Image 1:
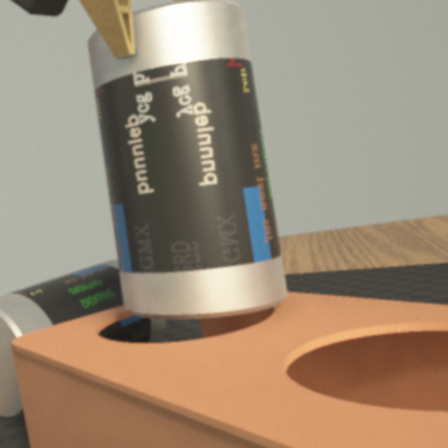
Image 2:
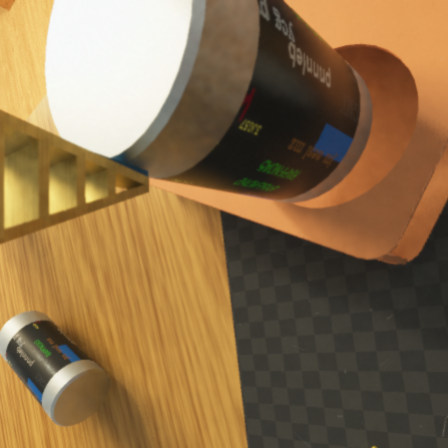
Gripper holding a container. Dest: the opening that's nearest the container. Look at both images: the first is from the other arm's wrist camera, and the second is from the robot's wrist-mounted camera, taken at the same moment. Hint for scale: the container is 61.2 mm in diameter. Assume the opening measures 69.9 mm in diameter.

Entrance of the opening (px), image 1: (181, 317)
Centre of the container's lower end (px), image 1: (203, 304)
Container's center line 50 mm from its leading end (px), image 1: (184, 179)
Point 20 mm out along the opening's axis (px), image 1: (171, 269)
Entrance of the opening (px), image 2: (327, 129)
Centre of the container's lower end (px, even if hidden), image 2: (301, 134)
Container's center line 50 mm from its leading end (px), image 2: (241, 106)
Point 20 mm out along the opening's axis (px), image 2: (309, 115)
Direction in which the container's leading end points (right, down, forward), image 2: [0.69, -0.10, 0.72]
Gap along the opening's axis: 5.1 mm
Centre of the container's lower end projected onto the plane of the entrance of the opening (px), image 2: (305, 138)
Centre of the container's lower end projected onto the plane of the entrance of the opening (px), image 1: (205, 317)
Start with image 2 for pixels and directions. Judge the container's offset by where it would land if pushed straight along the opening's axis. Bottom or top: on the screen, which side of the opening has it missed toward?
bottom
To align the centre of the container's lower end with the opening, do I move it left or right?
Right
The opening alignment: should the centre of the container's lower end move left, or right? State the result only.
Right
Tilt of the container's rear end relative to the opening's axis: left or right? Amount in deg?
Left, 1°
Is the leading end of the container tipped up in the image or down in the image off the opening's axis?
Up
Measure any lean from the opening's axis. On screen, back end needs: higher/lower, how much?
Higher, 4°
